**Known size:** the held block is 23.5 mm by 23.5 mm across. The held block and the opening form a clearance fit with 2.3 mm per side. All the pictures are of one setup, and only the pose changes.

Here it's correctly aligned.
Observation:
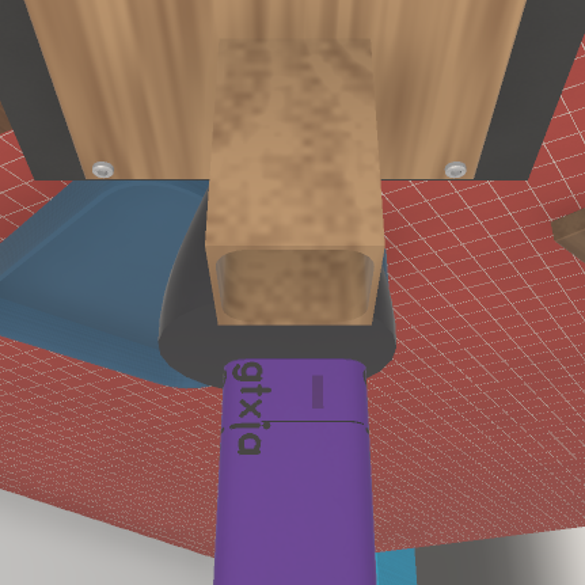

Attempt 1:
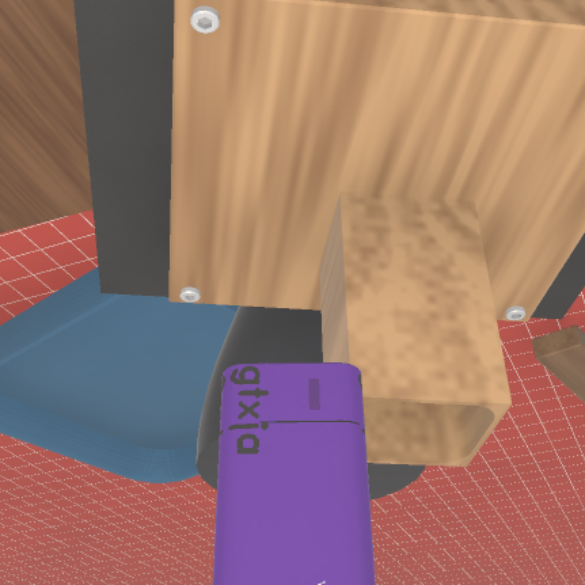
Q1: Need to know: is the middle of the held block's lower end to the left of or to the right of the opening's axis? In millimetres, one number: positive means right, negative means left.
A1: -22
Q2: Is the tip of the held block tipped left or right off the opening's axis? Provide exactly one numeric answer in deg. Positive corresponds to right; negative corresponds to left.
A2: -0.1
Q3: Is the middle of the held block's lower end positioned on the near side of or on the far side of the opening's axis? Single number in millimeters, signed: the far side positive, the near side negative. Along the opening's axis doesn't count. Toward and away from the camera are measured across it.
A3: -26
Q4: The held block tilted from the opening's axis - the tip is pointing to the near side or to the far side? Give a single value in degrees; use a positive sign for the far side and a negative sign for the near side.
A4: 0.4
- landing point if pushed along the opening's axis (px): (291,378)
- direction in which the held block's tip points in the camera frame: [-0.01, -0.77, 0.64]

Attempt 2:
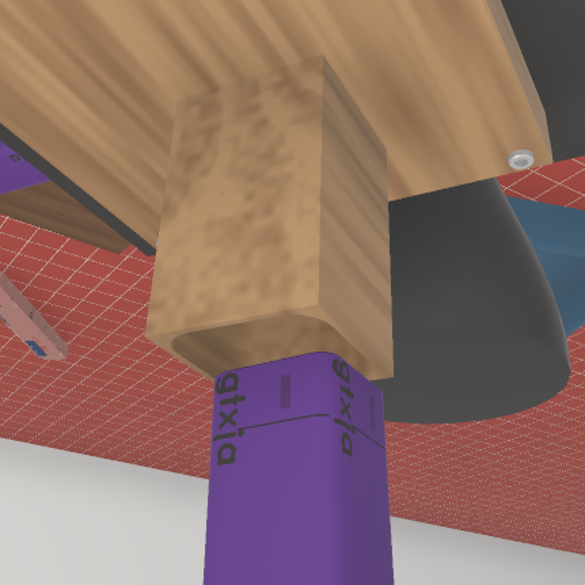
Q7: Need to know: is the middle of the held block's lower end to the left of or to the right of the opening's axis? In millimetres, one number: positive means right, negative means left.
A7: 5
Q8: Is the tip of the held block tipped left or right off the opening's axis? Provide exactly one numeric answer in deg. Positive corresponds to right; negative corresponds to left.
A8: -1.9
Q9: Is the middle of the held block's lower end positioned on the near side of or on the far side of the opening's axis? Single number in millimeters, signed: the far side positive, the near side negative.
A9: 8
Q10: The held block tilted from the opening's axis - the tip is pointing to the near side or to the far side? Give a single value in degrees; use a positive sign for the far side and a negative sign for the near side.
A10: 1.1
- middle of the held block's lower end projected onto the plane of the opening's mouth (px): (300,376)
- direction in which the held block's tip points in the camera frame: [0.00, -0.82, 0.57]
